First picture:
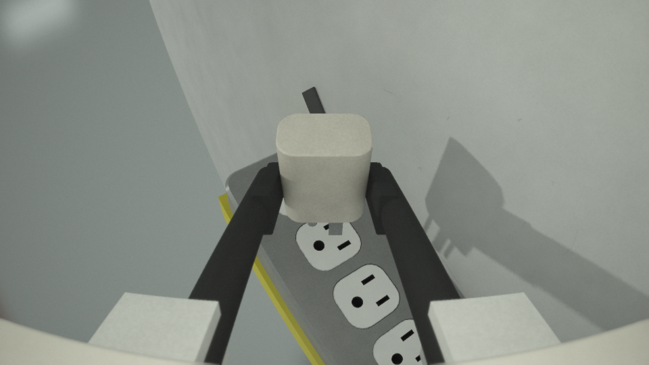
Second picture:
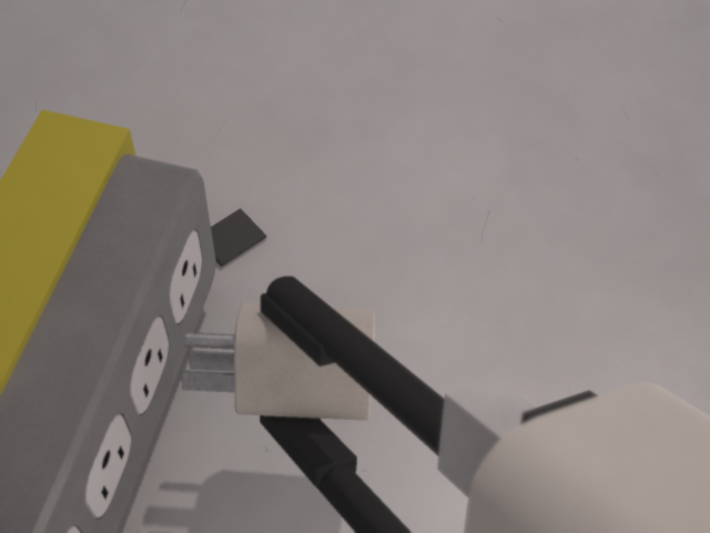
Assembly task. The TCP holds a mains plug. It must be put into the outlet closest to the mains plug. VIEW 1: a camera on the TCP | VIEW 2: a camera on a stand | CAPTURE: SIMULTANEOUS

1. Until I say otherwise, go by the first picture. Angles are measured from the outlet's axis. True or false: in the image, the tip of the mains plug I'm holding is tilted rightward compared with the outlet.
True
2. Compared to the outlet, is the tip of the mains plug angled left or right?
Right.
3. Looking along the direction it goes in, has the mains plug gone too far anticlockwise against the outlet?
No
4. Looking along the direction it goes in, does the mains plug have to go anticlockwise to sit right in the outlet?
Yes
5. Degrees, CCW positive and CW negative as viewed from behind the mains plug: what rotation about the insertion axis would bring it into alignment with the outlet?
34°
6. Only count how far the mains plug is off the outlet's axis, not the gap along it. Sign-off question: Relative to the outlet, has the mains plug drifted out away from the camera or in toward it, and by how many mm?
Out away from the camera, 4 mm
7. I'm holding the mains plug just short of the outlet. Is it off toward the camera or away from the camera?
It's off away from the camera.
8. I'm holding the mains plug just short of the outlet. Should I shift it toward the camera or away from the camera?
I should shift it toward the camera.
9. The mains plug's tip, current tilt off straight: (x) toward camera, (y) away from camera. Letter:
x
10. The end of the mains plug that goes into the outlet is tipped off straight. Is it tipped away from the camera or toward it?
toward
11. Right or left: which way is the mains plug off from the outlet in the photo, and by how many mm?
Left, 5 mm
